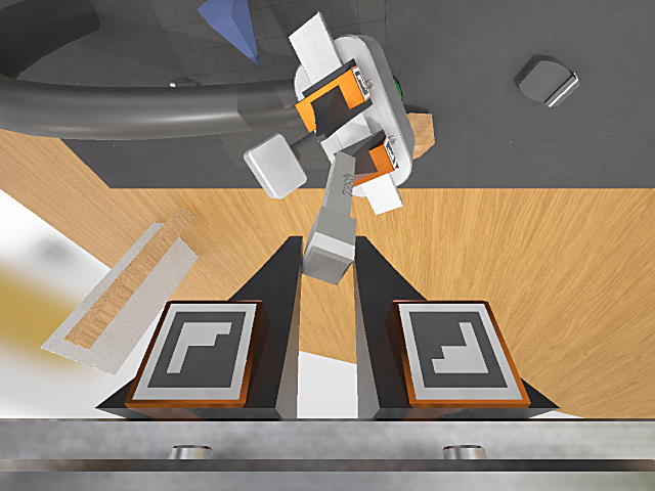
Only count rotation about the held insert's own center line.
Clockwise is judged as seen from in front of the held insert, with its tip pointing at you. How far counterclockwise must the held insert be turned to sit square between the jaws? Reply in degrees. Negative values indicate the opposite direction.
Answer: -21
